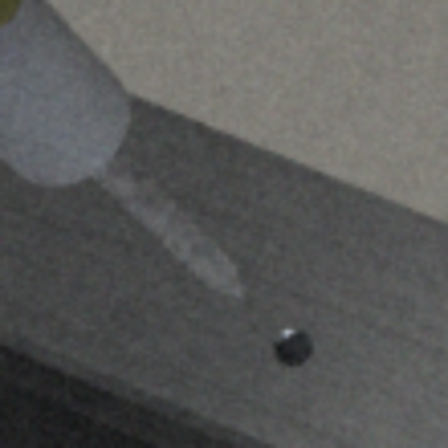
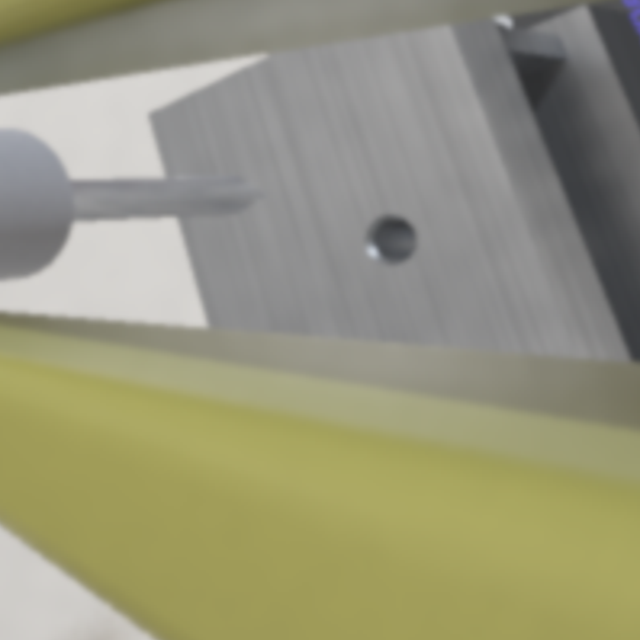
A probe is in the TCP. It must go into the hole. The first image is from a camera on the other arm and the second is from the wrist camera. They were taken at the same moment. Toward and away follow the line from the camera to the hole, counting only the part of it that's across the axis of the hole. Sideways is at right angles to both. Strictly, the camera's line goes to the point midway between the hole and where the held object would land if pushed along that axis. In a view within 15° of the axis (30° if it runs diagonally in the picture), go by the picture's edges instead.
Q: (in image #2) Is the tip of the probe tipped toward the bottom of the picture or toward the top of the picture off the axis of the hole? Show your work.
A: Tip at (264, 193)
30 mm back along its center line: (65, 201)
If it were straight, that would be at (21, 171)
The difference has a component of 26.1 px toward the bottom of the picture
At about 11.38 px/mm, that's 26.1 / 11.38 = 2.3 mm
Its back end leans asin(2.3 / 30) = 4° that way, so its tip points toward the top of the picture
Answer: Up

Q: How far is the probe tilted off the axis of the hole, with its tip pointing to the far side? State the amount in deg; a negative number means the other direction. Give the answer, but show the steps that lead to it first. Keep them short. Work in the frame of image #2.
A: If it were straight, the probe would be seen about 38° from end-on
It's seen about 29° from end-on
Its back end leans 38 - 29 = 9° to the near side, so its tip points to the far side
Answer: 9

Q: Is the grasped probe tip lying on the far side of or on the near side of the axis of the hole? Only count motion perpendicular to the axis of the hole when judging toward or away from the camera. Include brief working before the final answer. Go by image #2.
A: Image #2: tip at (264, 193), hole at (390, 239)
Image #1: tip at (241, 296), hole at (293, 348)
Let g be the gap along the axis, d the offset away from image #2's camera, and s the offset downward in image #2
s ≈ -3.5 mm
In image #2 it looks 10.3 mm out along the axis: 0.56 g + 0.83 d + 0.01 s = 10.3
In image #1 it looks -2.4 mm across the axis (right is positive): 0.97 d - 0.24 s = -2.4
Solving: g = 23.4 mm, d = -3.3 mm
Answer: Near side

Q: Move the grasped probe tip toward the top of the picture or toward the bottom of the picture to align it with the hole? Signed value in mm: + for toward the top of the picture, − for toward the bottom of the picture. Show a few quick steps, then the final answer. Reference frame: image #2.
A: Tip at (264, 193), hole at (390, 239)
Gap along the axis ≈ 23.2 mm
Pushed straight in, it lands at (426, 208)
Its miss has a component of 34.0 px toward the top of the picture
Scale that way ≈ 9.6 px/mm
Offset = 34.0 / 9.6 = 3.5 mm
Answer: -3.5
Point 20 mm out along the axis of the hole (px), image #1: (253, 271)
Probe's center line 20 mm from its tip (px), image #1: (157, 213)
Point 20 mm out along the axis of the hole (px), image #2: (253, 228)
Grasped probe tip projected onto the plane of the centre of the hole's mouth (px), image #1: (289, 383)

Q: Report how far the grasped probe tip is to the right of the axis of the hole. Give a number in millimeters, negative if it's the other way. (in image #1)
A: -2.5
